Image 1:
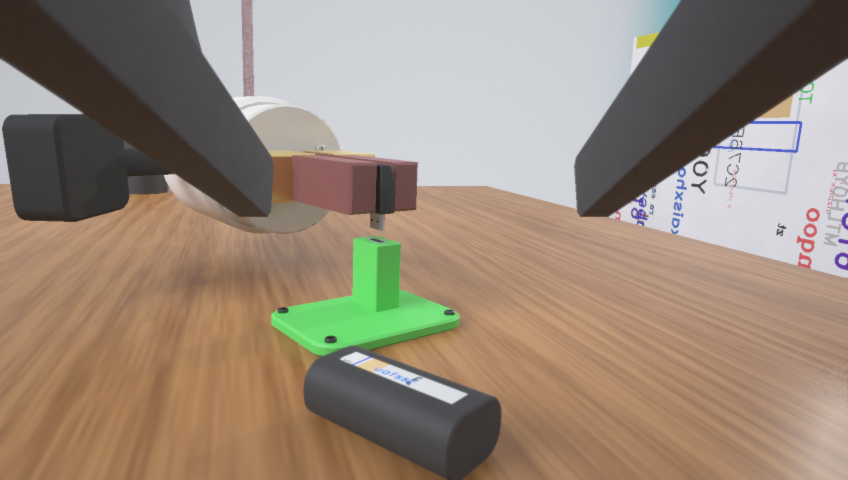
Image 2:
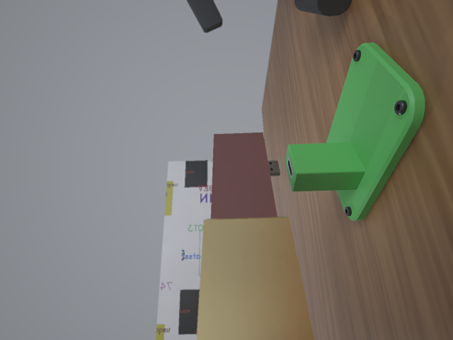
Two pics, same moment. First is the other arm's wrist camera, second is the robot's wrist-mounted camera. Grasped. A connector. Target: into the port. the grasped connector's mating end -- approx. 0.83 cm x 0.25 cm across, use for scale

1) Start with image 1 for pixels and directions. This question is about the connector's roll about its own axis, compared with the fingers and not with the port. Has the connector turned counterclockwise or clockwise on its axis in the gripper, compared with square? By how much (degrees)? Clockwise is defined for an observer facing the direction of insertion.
0°
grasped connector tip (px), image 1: (377, 228)
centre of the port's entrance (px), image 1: (376, 240)
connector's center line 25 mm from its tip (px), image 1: (378, 165)
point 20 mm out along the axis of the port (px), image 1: (378, 190)
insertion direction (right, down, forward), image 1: [-0.04, 0.98, 0.19]
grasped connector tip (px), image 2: (278, 168)
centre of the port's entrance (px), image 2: (289, 167)
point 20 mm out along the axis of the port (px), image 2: (242, 169)
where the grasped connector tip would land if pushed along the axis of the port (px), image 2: (289, 167)
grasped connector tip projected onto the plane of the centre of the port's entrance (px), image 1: (376, 240)
